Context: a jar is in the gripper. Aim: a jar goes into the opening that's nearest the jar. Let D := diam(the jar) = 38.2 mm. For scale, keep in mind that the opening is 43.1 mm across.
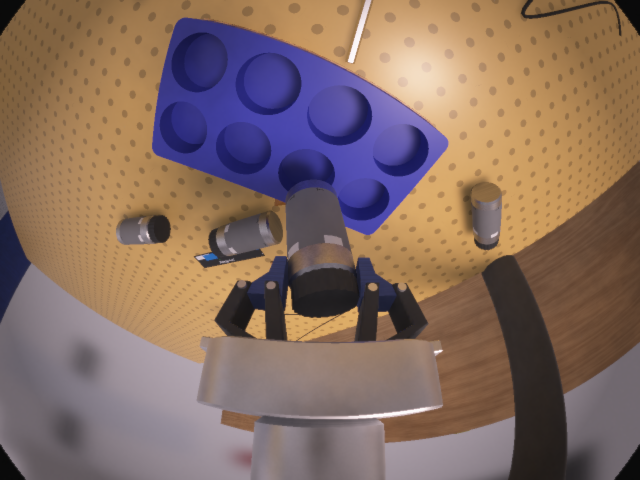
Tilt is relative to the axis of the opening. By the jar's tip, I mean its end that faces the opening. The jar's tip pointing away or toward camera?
toward
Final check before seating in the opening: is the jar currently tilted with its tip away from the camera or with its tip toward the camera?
It is tilted with its tip 4.2° toward the camera.
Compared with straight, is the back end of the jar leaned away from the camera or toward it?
Away from the camera
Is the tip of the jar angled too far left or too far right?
Too far left
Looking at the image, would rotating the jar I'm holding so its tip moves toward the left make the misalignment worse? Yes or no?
Yes
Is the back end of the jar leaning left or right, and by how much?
Right, 8.4°
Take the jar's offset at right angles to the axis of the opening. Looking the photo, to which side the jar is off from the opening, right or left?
Right
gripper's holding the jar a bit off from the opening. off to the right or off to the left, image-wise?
to the right
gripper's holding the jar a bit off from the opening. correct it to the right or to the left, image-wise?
to the left
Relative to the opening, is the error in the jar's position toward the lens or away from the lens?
Away from the lens
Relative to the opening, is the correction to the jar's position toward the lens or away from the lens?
Toward the lens
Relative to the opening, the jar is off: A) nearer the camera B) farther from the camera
B
